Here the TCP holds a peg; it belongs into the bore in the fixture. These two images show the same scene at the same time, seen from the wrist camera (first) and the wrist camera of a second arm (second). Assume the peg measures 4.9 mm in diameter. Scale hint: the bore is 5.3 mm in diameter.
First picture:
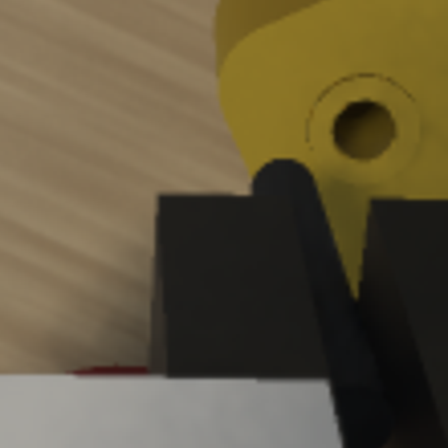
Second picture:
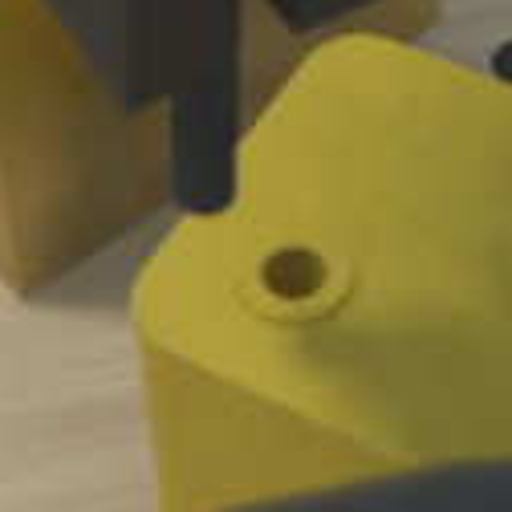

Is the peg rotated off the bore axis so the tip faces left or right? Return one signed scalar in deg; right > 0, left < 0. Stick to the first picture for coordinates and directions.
-2
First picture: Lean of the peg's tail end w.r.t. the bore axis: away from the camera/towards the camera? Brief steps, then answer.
If it were straight, the peg would be seen about 18° from end-on
It's seen about 22° from end-on
Its tail end leans 22 - 18 = 4° away from the camera, so its tip points towards the camera
Answer: Away
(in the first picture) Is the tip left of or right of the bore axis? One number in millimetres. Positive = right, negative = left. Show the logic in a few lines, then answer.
Tip at (282, 188), bore at (364, 131)
Gap along the axis ≈ 14.7 mm
Pushed straight in, it lands at (273, 136)
Its miss has a component of 88.5 px left
Scale that way ≈ 11.98 px/mm
Offset = 88.5 / 11.98 = 7.4 mm
Answer: -7.4
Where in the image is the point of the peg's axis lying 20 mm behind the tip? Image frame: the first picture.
(314, 299)
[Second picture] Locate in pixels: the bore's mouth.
(294, 270)
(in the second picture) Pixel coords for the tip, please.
(204, 190)
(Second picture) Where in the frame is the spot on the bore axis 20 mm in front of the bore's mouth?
(280, 88)
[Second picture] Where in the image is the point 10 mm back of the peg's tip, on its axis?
(205, 95)
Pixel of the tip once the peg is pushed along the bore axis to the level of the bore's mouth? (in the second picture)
(218, 323)
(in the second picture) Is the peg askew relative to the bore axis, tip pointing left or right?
Left
